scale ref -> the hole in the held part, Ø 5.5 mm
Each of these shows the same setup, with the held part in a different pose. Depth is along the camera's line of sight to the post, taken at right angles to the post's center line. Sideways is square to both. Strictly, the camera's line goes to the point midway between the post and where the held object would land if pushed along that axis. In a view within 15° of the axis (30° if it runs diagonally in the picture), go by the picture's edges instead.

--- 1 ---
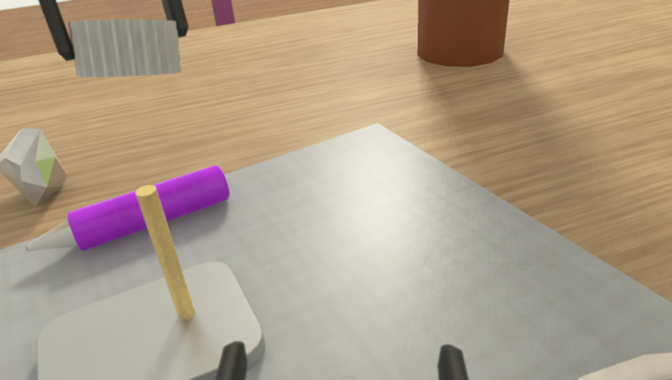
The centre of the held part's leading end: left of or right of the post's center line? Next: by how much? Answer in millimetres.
Right, 5 mm
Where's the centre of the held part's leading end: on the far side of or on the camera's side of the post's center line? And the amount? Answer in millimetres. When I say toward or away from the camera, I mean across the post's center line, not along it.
Far side, 8 mm
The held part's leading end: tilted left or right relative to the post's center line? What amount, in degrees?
Left, 9°
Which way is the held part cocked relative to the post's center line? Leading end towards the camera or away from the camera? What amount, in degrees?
Towards, 15°
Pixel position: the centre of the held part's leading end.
[131, 74]

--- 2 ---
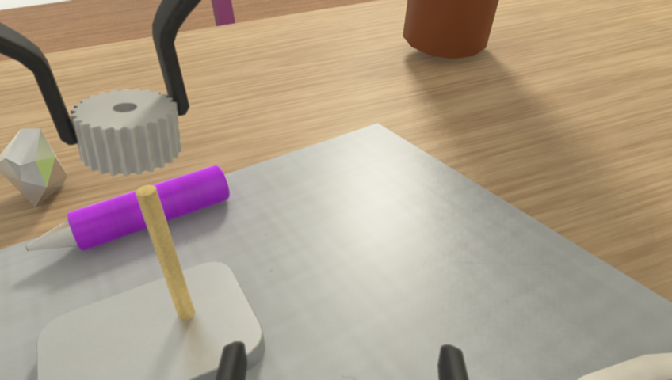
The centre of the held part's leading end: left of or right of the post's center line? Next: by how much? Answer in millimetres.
0 mm
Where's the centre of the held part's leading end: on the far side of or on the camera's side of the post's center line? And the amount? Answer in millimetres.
Far side, 3 mm
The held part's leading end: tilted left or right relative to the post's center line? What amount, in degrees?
Left, 7°
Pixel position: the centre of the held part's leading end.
[132, 151]

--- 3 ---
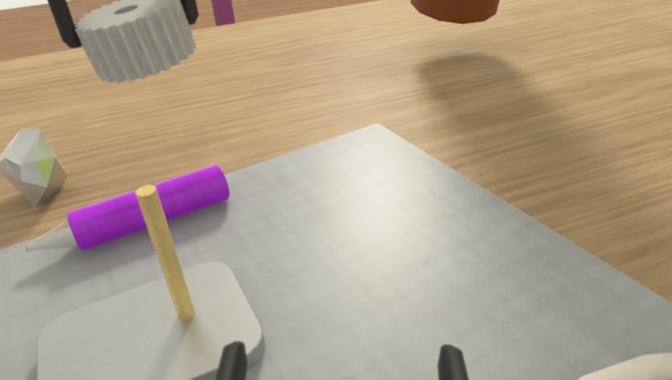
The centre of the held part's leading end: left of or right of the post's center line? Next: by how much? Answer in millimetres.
Right, 9 mm
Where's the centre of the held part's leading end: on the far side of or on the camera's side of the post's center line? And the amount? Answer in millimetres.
Far side, 5 mm
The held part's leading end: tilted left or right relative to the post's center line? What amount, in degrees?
Right, 8°
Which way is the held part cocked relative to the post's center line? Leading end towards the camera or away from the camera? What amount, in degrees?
Away, 1°
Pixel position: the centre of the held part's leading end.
[148, 59]

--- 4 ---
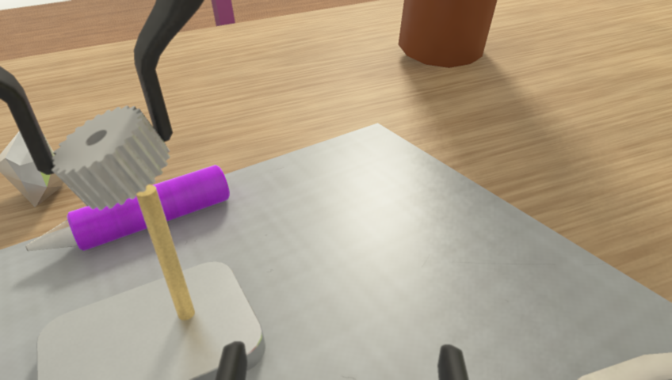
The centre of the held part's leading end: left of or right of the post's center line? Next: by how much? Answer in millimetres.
Left, 3 mm
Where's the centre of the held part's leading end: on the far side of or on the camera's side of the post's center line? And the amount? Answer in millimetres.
Camera's side, 1 mm
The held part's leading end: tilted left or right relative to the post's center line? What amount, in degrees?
Right, 18°
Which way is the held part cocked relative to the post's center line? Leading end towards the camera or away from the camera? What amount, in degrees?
Away, 2°
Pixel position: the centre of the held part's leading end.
[127, 174]

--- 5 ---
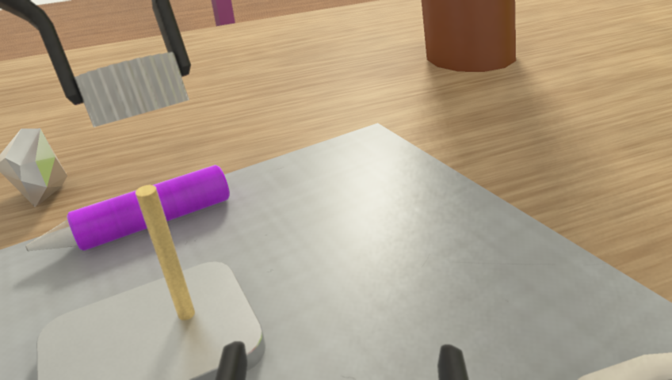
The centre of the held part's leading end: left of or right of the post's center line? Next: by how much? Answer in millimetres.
Right, 5 mm
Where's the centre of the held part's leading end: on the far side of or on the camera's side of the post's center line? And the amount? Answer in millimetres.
Far side, 6 mm
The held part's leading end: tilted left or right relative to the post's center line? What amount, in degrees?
Right, 3°
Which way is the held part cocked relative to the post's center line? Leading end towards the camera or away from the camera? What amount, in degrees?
Towards, 21°
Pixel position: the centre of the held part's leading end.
[142, 113]

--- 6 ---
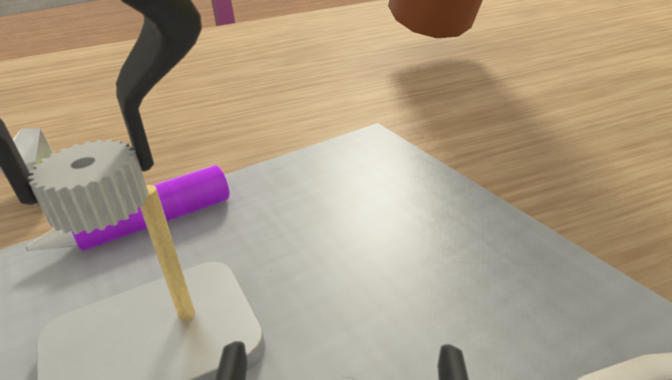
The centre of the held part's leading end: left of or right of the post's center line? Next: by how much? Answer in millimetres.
Left, 11 mm
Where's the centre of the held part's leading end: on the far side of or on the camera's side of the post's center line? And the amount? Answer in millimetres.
0 mm
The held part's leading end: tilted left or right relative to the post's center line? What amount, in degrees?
0°
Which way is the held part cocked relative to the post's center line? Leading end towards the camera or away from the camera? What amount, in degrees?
0°
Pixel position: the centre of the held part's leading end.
[99, 204]

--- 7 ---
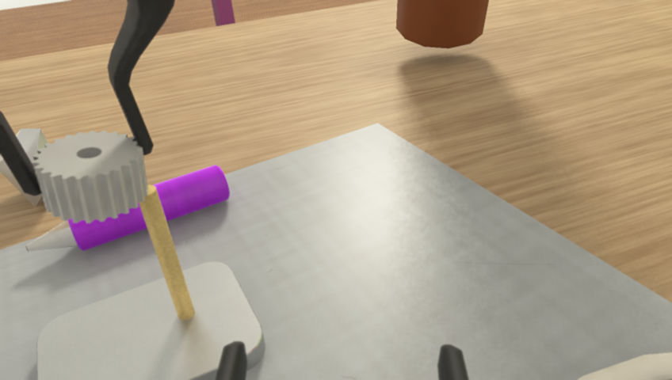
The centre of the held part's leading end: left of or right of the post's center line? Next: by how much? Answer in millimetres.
Left, 11 mm
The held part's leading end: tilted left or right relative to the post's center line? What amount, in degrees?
Left, 8°
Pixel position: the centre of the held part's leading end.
[98, 194]

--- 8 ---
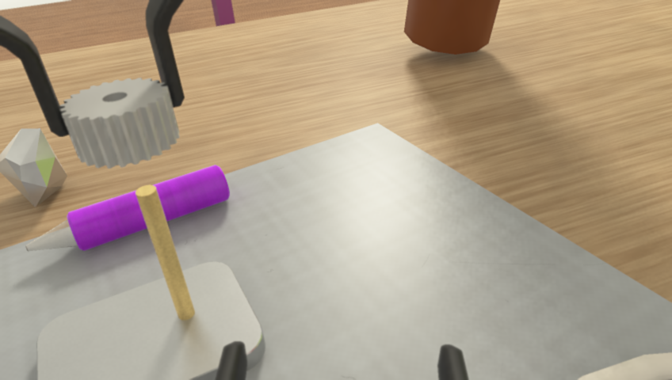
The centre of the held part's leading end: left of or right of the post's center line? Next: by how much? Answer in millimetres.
0 mm
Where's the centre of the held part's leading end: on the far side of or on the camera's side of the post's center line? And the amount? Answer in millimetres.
0 mm
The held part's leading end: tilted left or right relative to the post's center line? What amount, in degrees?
0°
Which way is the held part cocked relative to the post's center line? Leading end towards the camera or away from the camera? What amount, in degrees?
0°
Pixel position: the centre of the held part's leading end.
[130, 143]
